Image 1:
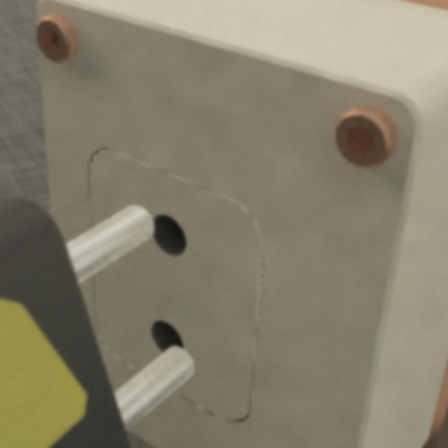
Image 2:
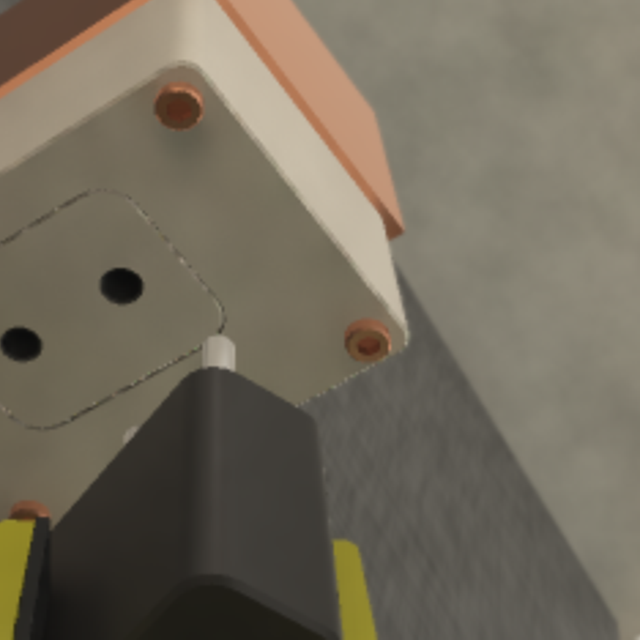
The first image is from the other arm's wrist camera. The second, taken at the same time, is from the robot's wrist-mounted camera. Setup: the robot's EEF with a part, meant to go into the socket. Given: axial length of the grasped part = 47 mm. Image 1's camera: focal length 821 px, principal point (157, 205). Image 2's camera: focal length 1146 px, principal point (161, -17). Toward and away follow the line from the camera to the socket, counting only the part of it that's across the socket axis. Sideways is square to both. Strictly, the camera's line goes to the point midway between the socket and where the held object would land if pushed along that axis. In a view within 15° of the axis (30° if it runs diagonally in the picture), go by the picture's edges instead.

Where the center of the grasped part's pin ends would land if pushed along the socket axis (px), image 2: (181, 325)
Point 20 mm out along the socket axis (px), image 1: (71, 359)
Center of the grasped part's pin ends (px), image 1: (163, 291)
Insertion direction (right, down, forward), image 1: [0.65, -0.39, 0.66]
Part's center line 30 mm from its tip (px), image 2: (169, 579)
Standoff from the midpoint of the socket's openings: 13.9 mm
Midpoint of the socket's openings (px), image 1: (167, 289)
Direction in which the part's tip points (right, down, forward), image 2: [0.05, -0.38, 0.93]
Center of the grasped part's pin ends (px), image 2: (178, 391)
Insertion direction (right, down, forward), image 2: [0.05, -0.38, 0.93]
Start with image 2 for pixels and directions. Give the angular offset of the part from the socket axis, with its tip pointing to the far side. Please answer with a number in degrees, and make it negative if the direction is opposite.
0
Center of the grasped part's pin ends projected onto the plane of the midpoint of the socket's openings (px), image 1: (230, 243)
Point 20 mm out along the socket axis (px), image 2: (52, 413)
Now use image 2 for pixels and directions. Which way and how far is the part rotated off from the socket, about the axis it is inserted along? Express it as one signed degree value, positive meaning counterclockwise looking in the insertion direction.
+20°
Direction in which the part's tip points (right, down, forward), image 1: [0.65, -0.39, 0.66]
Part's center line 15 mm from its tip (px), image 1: (75, 355)
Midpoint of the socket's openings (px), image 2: (70, 315)
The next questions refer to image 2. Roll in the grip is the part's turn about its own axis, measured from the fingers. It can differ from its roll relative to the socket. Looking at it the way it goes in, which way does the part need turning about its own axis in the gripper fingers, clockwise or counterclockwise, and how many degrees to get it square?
32° counterclockwise
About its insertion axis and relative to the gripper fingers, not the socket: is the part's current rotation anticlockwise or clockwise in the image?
clockwise
